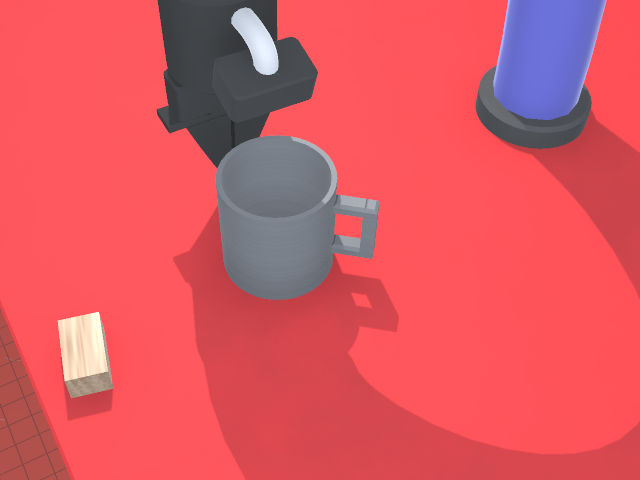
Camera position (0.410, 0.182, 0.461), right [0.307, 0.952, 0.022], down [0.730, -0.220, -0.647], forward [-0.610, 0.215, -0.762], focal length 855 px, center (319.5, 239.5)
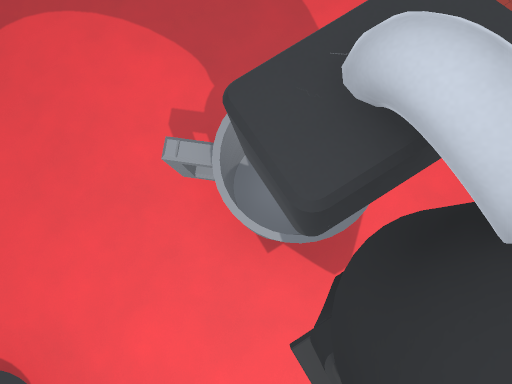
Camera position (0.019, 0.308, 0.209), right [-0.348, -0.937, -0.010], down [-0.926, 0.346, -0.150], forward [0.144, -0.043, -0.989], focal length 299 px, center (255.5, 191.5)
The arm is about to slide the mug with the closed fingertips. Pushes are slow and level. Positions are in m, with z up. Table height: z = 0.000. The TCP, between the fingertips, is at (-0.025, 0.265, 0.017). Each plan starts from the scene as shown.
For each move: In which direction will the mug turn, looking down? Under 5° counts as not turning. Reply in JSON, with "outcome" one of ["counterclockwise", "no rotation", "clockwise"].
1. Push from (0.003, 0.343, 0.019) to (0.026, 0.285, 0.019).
{"outcome": "counterclockwise"}
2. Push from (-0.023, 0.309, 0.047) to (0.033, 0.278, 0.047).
{"outcome": "counterclockwise"}
